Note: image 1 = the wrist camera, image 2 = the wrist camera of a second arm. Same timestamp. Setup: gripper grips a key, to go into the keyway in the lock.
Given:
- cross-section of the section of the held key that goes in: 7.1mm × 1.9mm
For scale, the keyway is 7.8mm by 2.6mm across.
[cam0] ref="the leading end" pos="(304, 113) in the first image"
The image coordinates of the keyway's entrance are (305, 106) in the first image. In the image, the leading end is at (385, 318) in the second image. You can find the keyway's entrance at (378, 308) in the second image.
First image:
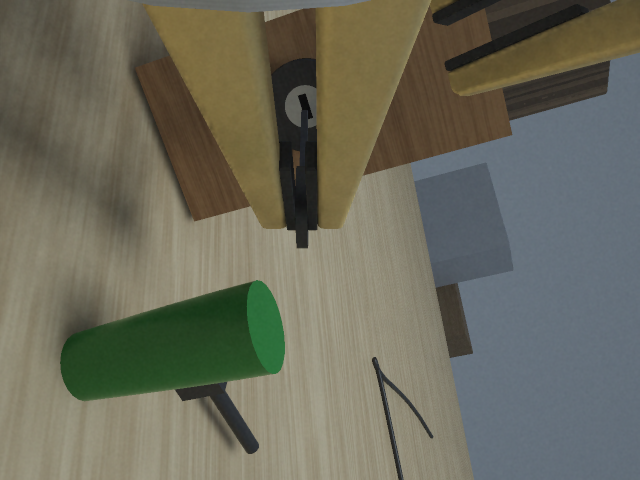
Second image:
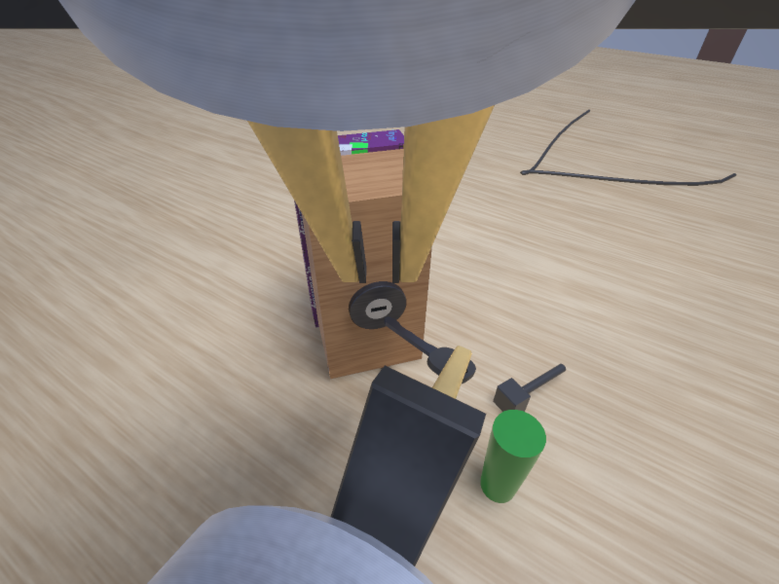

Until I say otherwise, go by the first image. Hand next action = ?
Swing the key's back end 8° left and 29° toward the top of the picture, pivoting on its leading end. Turn it 20° counterclockwise, as seen from its back end. Shift the key 1.3 mm left and 1.0 mm toward the top of the picture. Then slide it straight in.
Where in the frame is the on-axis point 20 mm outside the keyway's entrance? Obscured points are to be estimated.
(292, 115)
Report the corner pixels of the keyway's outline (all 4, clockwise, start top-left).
(297, 95), (305, 93), (313, 117), (305, 120)
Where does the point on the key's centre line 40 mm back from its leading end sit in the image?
(302, 211)
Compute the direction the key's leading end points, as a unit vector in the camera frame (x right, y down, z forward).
[0.00, -0.76, 0.65]
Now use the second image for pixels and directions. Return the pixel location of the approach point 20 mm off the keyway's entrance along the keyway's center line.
(390, 338)
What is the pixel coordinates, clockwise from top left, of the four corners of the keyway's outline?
(370, 308), (386, 305), (386, 309), (371, 312)
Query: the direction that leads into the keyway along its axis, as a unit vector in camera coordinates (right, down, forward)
[-0.27, -0.64, 0.72]
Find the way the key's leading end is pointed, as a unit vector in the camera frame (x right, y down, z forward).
[-0.73, -0.48, 0.50]
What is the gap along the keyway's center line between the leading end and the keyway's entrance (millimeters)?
8.1 mm
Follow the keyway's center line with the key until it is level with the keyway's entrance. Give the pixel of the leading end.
(381, 307)
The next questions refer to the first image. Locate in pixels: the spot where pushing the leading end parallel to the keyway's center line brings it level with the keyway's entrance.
(309, 110)
